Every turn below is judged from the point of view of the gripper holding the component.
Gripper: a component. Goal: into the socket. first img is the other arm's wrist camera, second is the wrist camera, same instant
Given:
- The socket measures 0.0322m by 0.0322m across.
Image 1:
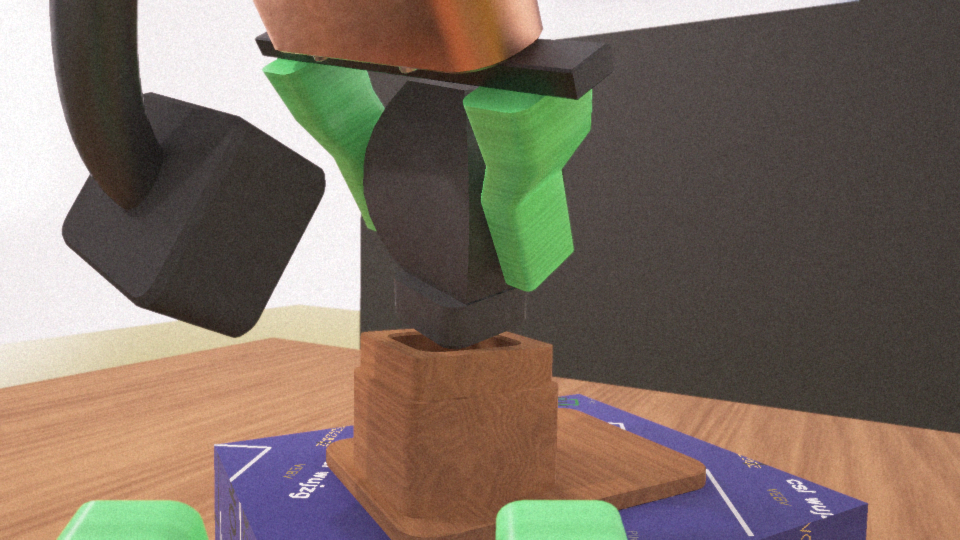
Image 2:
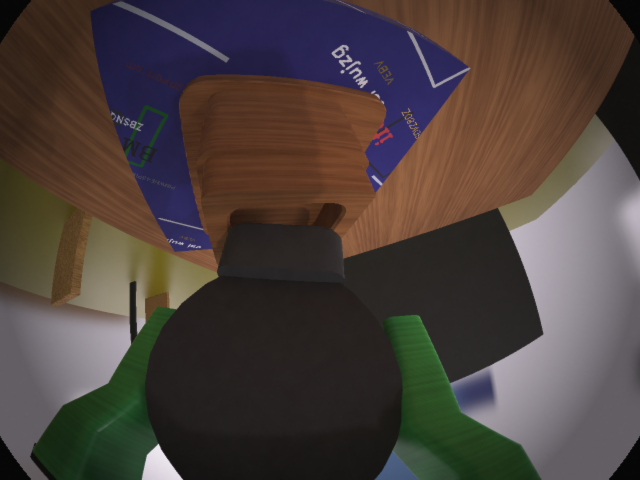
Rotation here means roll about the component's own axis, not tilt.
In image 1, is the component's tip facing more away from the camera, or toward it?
away

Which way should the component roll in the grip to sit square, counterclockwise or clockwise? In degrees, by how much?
5° counterclockwise
